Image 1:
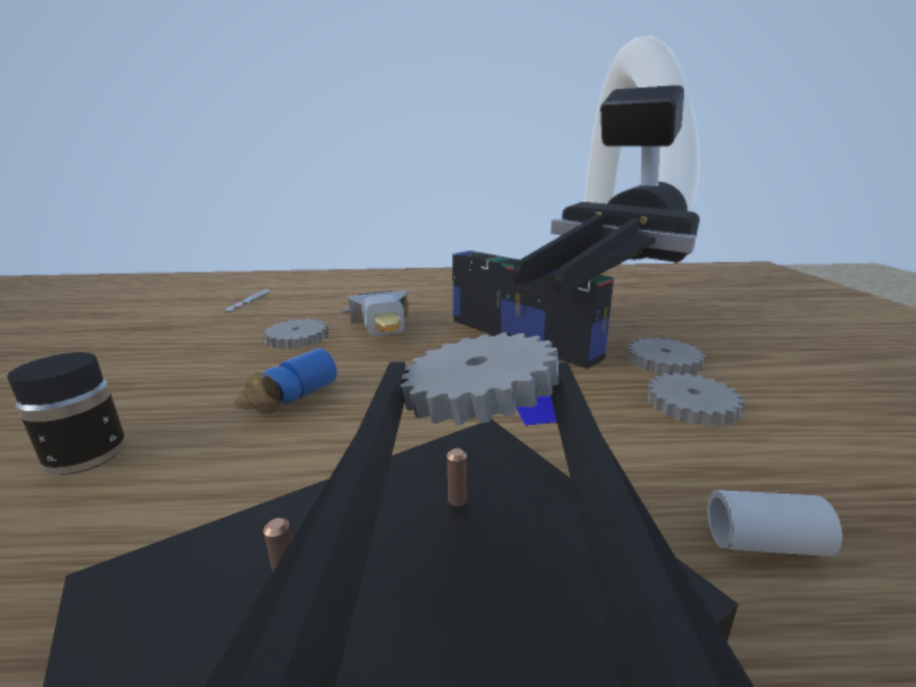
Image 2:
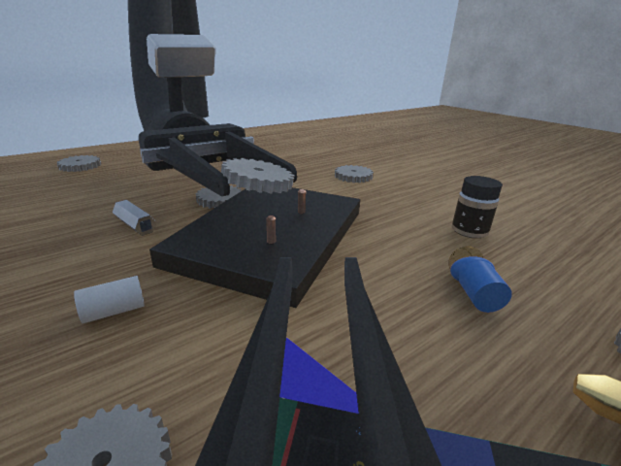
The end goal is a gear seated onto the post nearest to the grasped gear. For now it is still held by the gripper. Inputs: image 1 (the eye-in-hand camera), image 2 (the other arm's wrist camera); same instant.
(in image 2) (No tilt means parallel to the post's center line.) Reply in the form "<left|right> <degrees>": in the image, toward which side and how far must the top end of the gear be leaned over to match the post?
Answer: left 10
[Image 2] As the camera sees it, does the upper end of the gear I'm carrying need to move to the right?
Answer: No
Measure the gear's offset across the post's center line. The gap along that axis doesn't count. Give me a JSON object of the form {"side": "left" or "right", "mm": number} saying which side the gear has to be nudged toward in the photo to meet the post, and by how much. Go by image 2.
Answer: {"side": "right", "mm": 9.1}
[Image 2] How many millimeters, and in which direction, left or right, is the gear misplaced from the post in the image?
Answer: 9.1 mm, left
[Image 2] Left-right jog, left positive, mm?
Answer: -9.1 mm
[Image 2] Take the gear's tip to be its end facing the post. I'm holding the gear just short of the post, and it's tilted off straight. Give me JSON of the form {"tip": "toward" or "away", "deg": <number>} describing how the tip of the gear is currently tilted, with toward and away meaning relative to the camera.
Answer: {"tip": "toward", "deg": 2}
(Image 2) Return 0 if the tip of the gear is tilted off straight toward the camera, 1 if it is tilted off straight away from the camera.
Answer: 0
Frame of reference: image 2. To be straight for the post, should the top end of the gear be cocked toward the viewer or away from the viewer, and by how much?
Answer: Toward the viewer, 2°
